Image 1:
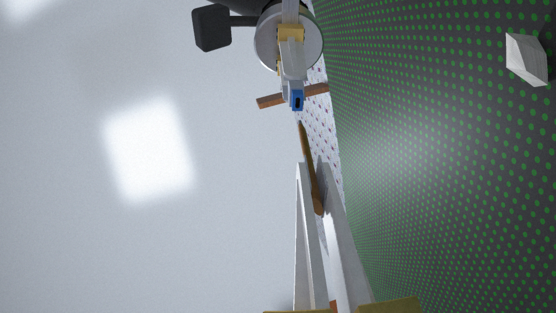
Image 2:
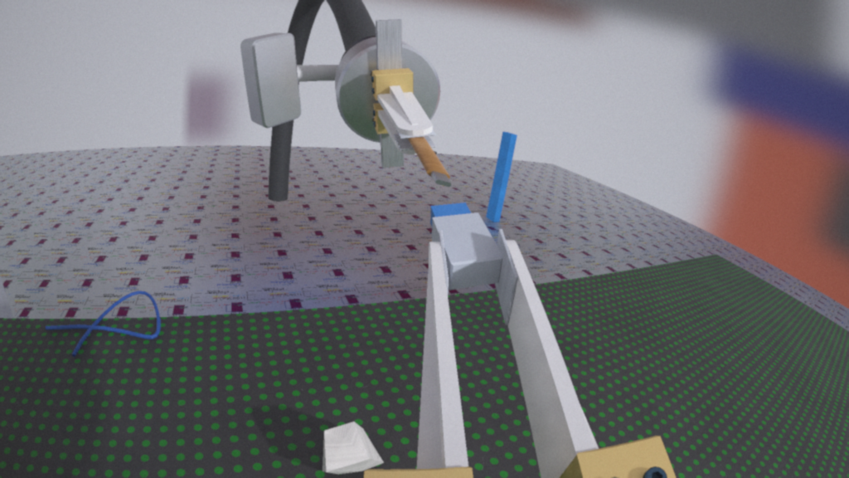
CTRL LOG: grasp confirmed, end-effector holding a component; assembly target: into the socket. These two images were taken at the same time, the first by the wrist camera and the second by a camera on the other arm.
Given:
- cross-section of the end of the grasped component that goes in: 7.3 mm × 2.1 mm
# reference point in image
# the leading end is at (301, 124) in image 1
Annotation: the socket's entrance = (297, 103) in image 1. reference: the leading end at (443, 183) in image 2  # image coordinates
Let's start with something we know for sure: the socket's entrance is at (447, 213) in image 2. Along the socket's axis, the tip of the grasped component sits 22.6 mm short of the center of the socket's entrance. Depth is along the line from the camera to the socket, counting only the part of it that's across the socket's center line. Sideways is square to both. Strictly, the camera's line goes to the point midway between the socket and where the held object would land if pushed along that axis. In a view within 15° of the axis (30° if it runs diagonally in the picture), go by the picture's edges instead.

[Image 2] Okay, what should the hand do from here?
Turn the component 22° clockwise, as seen from its tail end. Shift the component 3.5 mm left and 2.0 mm to the near side. Then push it straight in.

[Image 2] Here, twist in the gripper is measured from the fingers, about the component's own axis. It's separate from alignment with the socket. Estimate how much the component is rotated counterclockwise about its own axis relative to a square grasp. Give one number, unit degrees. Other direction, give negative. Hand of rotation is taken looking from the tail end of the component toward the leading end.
22
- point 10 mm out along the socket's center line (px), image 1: (299, 109)
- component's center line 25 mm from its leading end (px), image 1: (305, 147)
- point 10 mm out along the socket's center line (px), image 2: (441, 198)
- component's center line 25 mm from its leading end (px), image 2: (428, 158)
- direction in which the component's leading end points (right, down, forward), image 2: [0.23, 0.55, -0.80]
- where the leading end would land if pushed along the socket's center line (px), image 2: (458, 212)
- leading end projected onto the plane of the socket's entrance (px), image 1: (298, 108)

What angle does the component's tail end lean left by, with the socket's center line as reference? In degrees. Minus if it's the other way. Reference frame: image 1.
-1
